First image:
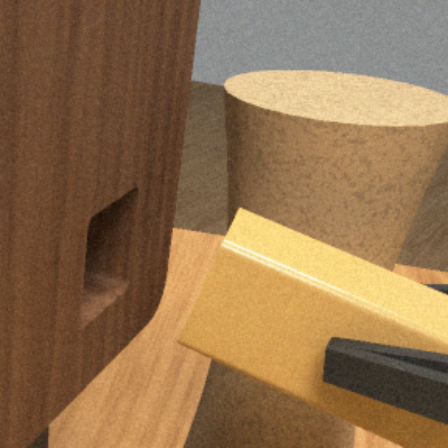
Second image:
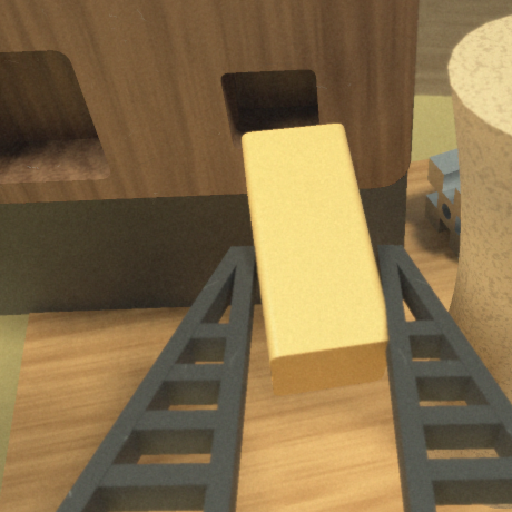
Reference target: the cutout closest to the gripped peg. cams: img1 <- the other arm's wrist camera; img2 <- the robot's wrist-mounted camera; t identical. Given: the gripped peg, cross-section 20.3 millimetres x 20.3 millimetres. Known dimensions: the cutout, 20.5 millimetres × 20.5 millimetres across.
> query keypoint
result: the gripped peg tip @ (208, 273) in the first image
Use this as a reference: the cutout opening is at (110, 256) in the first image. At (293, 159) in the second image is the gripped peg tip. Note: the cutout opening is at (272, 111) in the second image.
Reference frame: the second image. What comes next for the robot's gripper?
Tilt the gripped peg's tail end 11° to the left and 13° toward the viewer, pivoting on its tip. Roll it 4° anticlockwise, as seen from its tail end. Shift the gripped peg 5.1 mm to the left. Then push it straight in.

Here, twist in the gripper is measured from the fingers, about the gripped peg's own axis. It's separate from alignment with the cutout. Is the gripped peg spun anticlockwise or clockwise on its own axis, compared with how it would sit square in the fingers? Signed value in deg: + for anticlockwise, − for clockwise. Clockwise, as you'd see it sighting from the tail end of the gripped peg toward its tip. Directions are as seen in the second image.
-2
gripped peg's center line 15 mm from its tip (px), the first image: (292, 310)
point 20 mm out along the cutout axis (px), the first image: (220, 285)
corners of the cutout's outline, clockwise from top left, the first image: (88, 219), (139, 184), (129, 287), (80, 331)
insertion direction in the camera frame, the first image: [-0.86, -0.25, 0.45]
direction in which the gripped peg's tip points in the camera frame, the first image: [-0.89, -0.41, 0.20]
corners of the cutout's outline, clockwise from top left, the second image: (219, 73), (315, 68), (321, 146), (233, 150)
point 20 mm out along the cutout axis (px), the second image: (267, 168)
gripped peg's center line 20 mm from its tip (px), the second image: (308, 242)
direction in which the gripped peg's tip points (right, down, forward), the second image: [-0.17, -0.85, 0.50]
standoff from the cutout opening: 16.3 mm
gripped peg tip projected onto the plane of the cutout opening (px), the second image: (295, 114)
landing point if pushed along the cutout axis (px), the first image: (122, 251)
